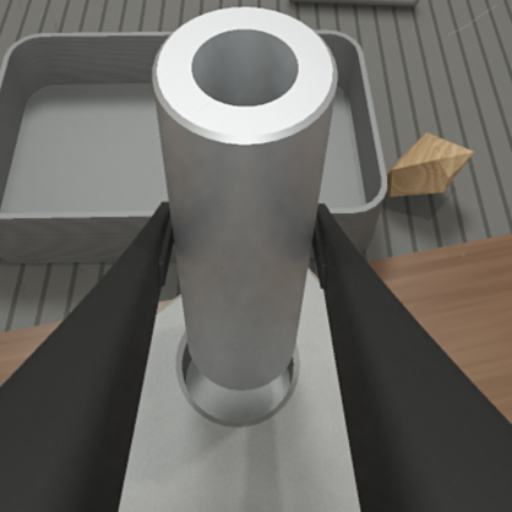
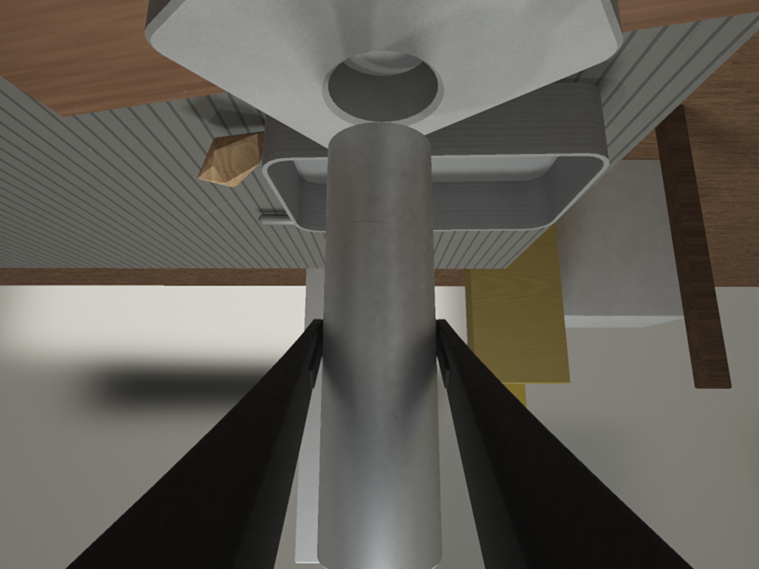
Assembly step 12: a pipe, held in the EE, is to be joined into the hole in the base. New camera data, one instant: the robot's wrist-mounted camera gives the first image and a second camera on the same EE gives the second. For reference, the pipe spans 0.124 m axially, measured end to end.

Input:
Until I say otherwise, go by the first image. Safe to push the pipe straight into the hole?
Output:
Yes. It's lined up and straight, so push it straight in.
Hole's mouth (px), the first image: (237,360)
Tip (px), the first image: (241,333)
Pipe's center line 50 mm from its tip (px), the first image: (242,257)
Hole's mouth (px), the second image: (383,95)
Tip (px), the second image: (379,151)
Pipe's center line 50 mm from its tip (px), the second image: (379,296)
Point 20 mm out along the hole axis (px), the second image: (383,147)
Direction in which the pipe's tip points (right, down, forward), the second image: [0.00, -0.98, 0.22]
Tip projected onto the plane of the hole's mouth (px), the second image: (379,96)
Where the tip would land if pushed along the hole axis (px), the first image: (241,357)

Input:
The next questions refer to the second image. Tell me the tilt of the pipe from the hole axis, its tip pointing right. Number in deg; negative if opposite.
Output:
0

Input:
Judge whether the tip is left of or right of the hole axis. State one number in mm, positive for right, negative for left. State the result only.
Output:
-1.2

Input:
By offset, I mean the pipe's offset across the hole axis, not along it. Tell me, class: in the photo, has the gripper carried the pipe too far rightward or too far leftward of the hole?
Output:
It has carried it too far leftward.

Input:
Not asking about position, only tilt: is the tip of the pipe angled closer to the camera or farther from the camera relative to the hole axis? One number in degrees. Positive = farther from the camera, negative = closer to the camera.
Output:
-1
